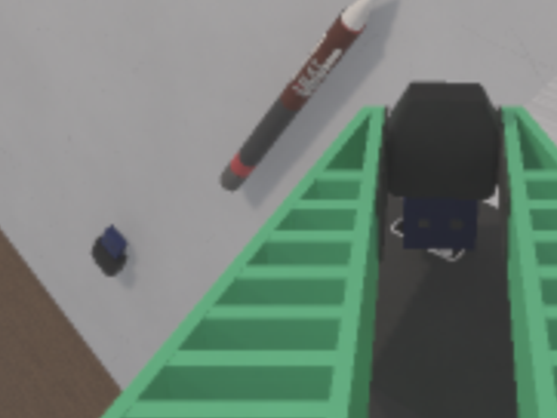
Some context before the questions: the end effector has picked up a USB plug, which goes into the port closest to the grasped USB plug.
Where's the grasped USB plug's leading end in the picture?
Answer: (439, 240)

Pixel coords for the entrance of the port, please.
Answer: (430, 235)

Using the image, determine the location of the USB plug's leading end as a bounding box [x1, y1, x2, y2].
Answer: [402, 230, 475, 251]

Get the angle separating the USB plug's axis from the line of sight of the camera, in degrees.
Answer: 46.3 degrees

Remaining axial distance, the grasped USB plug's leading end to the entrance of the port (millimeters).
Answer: 2.9 mm

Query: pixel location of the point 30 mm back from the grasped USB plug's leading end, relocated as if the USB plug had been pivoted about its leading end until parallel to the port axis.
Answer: (442, 89)

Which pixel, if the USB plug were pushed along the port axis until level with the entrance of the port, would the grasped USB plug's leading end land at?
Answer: (438, 254)

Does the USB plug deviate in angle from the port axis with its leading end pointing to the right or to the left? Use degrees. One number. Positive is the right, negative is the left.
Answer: -1.1

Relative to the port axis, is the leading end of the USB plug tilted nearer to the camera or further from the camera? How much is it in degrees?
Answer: Further, 0.8 degrees

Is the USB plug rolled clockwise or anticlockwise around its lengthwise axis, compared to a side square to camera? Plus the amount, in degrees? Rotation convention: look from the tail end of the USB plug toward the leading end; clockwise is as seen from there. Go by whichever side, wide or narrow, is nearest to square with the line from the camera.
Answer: Anticlockwise, 1.7 degrees

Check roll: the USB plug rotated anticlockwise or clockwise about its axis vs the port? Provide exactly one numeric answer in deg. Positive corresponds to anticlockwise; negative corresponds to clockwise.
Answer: 34.5

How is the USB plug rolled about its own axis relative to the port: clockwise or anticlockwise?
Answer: Anticlockwise

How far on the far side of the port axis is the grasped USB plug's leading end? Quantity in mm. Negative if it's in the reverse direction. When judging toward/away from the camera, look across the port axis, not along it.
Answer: -4.4

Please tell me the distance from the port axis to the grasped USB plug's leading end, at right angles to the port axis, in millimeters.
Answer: 4.6 mm
